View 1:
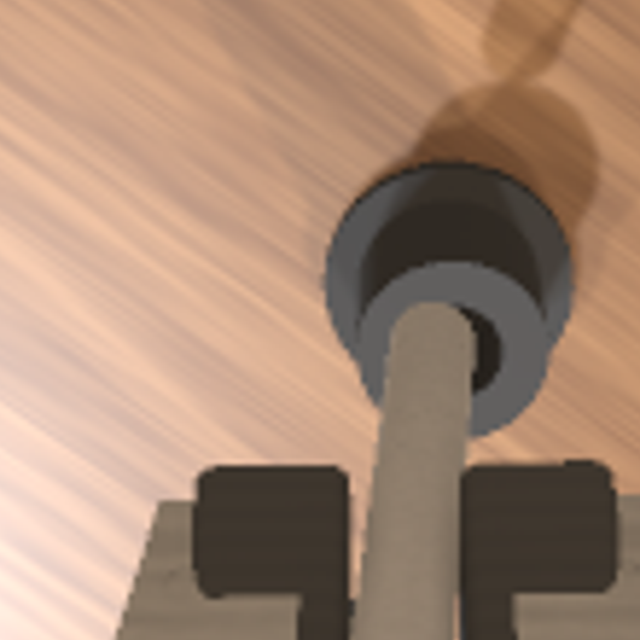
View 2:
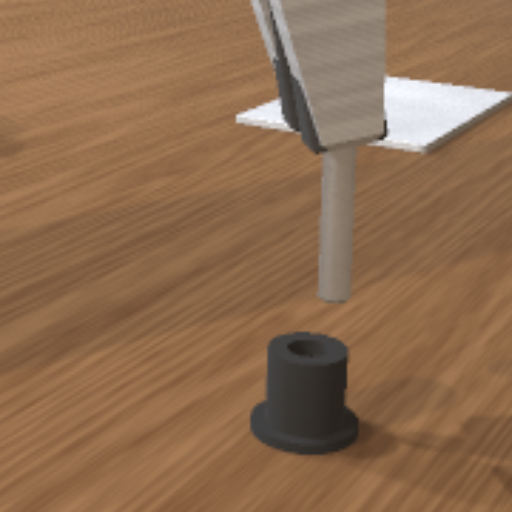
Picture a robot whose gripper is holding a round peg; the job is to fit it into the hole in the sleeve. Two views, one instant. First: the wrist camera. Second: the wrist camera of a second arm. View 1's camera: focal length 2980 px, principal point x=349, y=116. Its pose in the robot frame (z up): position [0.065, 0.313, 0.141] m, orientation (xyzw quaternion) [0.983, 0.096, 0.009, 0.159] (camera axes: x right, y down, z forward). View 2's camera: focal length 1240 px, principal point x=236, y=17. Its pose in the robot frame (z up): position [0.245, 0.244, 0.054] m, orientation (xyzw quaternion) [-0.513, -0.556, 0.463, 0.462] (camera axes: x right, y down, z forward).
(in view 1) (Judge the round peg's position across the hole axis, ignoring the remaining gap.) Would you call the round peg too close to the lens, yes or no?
Yes
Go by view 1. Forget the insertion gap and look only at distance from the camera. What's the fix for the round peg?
Move it away from the camera.
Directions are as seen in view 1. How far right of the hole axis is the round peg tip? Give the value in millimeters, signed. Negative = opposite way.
-1.1
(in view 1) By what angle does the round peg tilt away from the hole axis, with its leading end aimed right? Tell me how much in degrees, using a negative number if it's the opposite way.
3
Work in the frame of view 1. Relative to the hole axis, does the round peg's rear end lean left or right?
left
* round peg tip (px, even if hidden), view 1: x=432, y=336
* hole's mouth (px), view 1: x=452, y=352
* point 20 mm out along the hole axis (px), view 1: x=461, y=506
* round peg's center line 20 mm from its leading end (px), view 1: x=417, y=496
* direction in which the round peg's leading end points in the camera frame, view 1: [0.06, -0.31, 0.95]
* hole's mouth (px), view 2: x=308, y=348
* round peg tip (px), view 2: x=334, y=299
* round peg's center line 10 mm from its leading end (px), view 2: x=336, y=228
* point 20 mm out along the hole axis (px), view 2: x=315, y=206
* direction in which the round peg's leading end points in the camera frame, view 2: [-0.03, 1.00, 0.09]
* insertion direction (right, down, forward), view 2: [-0.04, 0.99, 0.14]
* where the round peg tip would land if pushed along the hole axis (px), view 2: x=331, y=343
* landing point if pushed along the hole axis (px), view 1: x=431, y=293
